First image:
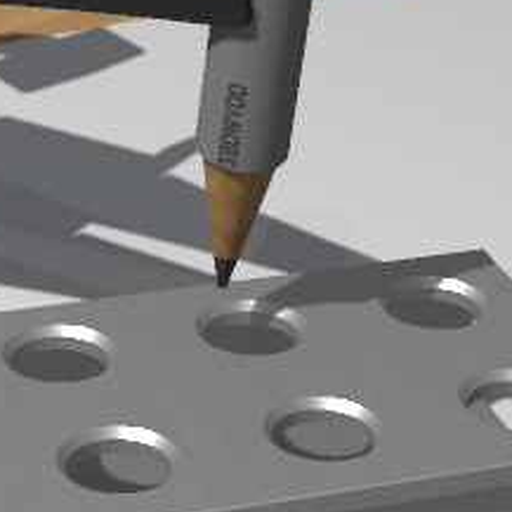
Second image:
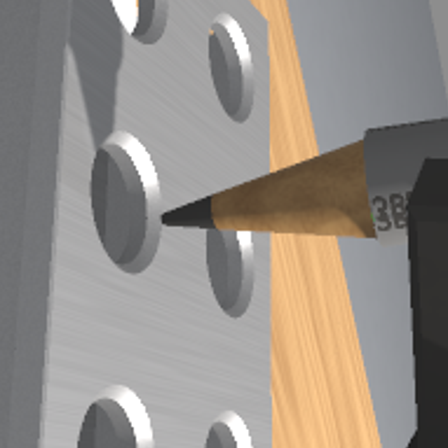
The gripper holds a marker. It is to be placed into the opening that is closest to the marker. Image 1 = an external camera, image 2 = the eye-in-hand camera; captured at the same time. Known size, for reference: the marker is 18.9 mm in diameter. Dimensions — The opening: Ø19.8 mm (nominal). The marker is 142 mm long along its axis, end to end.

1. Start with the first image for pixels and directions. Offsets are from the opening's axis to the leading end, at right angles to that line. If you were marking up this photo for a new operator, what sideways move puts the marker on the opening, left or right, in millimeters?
Right, 6.4 mm
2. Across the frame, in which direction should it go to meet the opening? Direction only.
right
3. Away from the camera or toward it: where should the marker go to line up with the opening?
Toward it
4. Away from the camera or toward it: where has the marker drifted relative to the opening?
Away from it
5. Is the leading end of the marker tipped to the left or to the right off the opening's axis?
Left
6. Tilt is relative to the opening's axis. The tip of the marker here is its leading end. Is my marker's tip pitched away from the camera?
Yes.
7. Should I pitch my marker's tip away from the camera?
No.
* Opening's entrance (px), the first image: (251, 327)
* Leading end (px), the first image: (221, 285)
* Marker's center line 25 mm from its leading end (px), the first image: (236, 182)
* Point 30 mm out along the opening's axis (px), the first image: (257, 195)
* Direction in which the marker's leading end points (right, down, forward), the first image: [-0.11, 0.87, 0.48]
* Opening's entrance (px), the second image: (128, 202)
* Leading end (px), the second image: (163, 219)
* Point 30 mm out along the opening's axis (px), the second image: (309, 176)
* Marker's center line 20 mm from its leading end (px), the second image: (291, 200)
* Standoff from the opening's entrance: 0.0080 m
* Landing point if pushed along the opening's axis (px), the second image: (113, 226)
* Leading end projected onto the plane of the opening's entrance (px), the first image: (220, 320)
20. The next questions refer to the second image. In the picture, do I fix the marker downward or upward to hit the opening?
Fix it upward in the picture.
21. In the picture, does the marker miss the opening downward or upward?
It misses downward in the picture.
